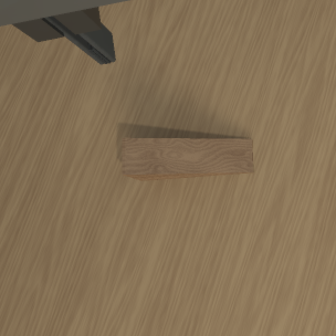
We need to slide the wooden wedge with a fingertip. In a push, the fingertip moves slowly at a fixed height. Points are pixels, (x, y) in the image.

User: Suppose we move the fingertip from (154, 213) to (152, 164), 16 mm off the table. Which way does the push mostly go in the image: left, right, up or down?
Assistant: up

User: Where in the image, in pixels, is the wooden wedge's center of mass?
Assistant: (176, 158)

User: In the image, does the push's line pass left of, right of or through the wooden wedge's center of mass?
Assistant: Left of it

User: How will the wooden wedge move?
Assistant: It slides, and turns clockwise by about 20° (seen from above).
